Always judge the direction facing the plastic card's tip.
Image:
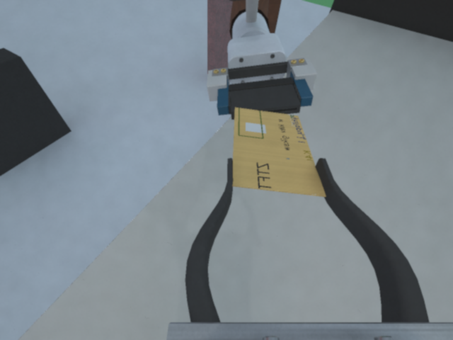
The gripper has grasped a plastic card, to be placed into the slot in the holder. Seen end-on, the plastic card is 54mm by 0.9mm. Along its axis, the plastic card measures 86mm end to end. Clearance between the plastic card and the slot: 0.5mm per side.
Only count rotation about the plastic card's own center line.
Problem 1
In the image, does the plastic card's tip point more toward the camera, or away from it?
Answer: away

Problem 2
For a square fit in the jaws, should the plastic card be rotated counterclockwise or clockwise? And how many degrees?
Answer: clockwise, 7 degrees
